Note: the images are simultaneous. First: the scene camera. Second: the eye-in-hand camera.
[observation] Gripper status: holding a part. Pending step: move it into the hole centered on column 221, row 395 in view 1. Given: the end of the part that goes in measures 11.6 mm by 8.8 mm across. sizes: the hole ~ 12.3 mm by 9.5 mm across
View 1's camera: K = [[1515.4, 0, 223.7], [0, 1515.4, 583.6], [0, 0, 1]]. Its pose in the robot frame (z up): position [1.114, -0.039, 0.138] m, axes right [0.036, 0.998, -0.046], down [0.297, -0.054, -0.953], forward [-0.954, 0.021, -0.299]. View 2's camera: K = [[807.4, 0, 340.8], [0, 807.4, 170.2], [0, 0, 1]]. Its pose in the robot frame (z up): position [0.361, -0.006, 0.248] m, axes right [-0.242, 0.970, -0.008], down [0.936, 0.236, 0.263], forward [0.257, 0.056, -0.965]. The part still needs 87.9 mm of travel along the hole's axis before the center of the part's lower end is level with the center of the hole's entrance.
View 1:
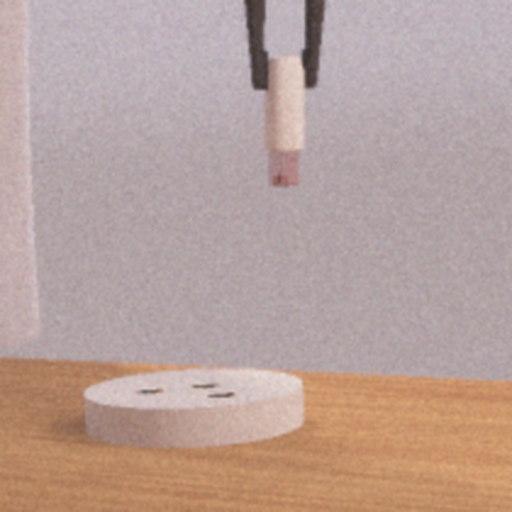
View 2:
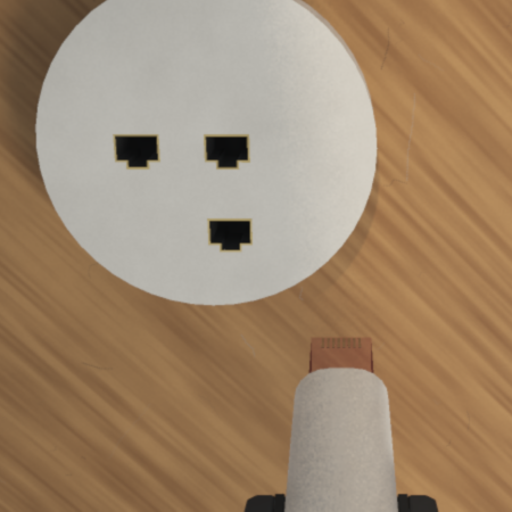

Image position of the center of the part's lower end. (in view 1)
[283, 185]

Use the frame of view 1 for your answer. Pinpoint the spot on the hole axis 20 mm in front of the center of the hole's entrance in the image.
[219, 350]

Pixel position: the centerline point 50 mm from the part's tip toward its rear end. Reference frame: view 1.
[284, 63]

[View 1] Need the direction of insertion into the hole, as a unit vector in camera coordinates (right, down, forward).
[0.05, 0.95, 0.30]

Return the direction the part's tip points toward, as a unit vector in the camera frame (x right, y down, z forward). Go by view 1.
[0.01, 0.92, 0.38]

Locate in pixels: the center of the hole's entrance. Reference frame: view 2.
[230, 231]

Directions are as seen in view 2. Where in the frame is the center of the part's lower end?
[341, 351]

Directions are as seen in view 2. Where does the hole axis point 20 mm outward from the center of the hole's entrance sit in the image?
[219, 256]

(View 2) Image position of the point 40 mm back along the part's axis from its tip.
[341, 502]

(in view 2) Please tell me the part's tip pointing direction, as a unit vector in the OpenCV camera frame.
[0.00, -0.35, 0.94]

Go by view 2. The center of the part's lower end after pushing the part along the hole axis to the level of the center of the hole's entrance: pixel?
[343, 210]

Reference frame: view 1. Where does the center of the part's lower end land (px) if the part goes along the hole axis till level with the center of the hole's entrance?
[290, 385]

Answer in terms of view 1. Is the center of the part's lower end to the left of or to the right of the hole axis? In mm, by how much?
right, 30.9 mm

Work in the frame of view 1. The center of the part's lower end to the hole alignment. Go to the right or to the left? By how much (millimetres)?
left, 30.9 mm

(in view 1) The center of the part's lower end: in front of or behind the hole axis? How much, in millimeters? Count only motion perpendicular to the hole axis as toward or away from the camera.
behind, 16.5 mm

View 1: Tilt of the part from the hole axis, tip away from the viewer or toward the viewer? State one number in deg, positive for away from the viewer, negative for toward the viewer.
5

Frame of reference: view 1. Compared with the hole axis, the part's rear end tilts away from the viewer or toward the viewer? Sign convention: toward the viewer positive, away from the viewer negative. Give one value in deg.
5

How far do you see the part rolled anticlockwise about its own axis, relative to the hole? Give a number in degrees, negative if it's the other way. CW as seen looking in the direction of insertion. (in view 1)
0

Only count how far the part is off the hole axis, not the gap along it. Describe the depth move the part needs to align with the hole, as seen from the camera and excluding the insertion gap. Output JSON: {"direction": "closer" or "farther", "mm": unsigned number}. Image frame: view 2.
{"direction": "farther", "mm": 14.4}

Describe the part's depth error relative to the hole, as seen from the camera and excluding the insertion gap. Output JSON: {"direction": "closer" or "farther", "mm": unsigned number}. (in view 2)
{"direction": "closer", "mm": 14.4}
